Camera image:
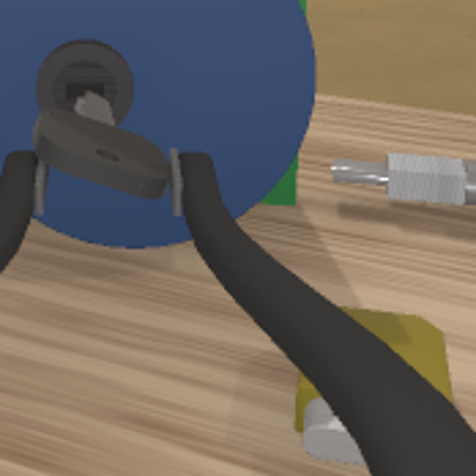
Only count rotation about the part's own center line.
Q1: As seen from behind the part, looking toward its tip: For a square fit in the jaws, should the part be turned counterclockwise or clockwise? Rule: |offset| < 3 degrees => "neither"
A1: Counterclockwise
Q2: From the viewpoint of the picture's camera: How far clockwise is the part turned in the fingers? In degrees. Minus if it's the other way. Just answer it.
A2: 20
